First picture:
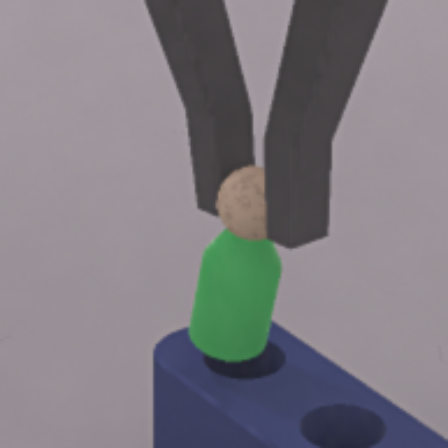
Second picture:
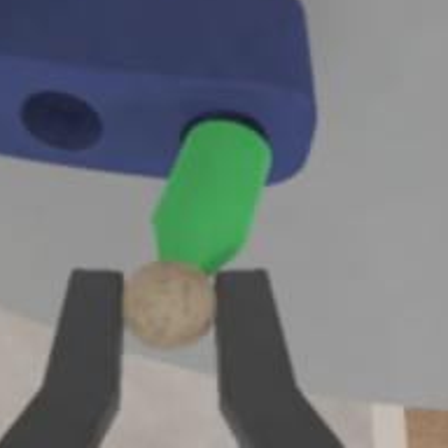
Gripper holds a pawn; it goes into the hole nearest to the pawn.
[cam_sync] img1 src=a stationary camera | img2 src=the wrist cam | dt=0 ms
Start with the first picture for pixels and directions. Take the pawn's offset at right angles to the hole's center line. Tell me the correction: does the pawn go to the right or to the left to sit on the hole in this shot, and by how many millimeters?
To the right, 3 millimeters

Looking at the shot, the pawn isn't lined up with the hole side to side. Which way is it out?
Left

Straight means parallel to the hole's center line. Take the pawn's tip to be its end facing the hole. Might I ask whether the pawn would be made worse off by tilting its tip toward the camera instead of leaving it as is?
No

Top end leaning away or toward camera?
toward

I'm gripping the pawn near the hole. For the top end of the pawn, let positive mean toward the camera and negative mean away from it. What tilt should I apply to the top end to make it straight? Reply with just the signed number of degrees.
-10

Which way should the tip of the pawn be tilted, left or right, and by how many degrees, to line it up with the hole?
Right, 8 degrees

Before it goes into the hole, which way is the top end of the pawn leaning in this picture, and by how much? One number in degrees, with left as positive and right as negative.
-8°

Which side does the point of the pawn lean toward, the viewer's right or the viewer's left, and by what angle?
The viewer's left, 8°

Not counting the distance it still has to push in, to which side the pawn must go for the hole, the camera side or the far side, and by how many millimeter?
To the far side, 1 mm.

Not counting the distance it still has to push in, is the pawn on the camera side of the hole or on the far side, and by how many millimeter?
On the camera side, 1 mm.

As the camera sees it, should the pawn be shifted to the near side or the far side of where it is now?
the far side
